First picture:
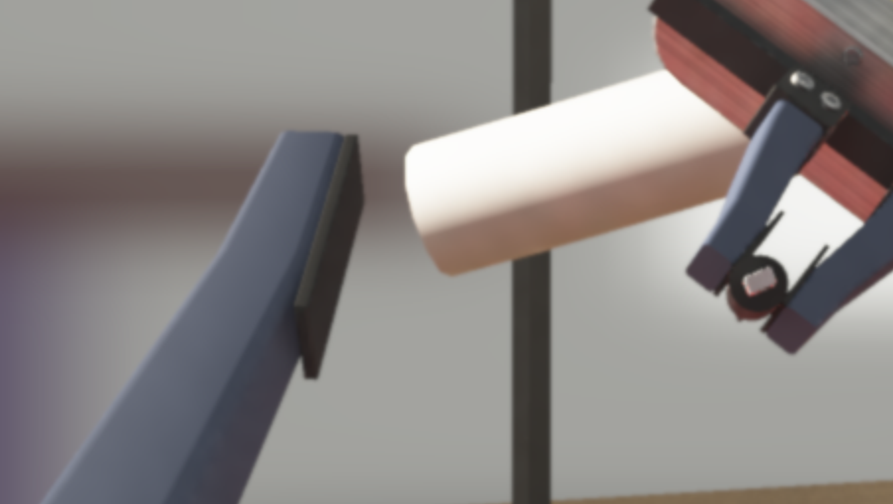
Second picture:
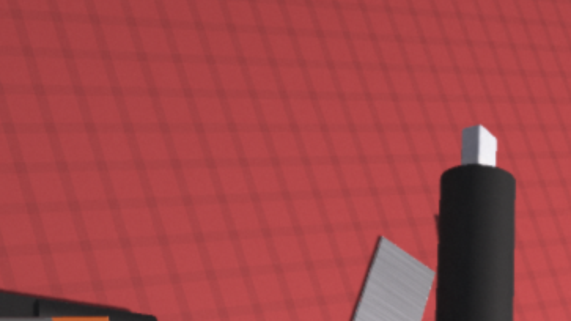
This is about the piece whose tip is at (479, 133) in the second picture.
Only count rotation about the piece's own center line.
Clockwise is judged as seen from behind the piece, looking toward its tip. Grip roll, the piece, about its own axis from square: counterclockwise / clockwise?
Counterclockwise

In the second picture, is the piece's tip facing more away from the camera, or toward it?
Away

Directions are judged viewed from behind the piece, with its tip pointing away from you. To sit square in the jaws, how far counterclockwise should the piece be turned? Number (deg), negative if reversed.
-29
